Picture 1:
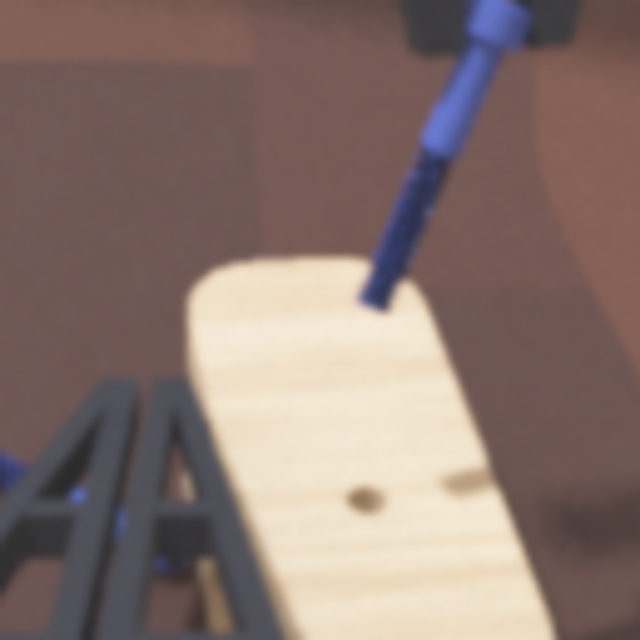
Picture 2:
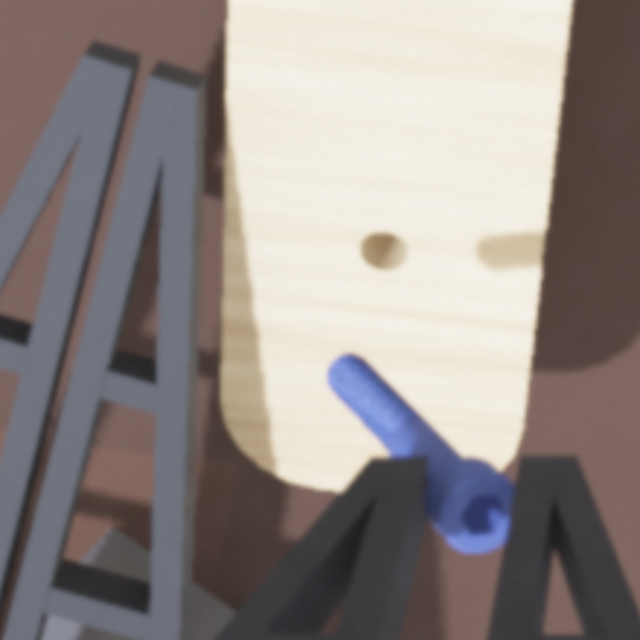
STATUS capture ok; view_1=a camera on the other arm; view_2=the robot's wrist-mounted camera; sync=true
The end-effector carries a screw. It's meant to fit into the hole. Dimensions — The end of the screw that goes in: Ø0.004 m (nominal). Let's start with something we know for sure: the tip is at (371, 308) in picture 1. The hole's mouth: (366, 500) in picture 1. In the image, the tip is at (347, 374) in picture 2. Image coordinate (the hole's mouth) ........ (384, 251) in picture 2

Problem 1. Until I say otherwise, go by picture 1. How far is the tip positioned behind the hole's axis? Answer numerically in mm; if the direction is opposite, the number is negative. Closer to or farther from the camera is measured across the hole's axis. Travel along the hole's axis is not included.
3
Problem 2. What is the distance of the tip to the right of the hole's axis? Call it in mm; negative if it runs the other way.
-2
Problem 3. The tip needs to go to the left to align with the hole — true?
no
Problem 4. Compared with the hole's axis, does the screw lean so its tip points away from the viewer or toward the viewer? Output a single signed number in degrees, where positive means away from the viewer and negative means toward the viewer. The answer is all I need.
-26
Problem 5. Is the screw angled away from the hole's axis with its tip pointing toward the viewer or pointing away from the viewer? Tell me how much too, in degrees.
toward, 26°
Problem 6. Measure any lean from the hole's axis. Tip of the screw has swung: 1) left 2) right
1
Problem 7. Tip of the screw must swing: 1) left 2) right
2
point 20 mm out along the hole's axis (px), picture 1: (385, 342)
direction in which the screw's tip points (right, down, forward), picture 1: [-0.39, 0.90, 0.18]
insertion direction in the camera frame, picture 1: [-0.07, 0.81, 0.59]
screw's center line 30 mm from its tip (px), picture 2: (477, 508)
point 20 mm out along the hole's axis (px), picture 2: (358, 391)
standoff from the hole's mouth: 22 mm
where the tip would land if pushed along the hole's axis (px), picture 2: (376, 221)
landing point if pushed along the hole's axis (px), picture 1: (352, 480)
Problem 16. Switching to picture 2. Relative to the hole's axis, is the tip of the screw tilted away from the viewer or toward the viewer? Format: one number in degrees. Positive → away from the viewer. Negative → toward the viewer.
23
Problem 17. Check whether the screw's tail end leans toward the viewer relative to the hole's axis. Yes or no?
yes
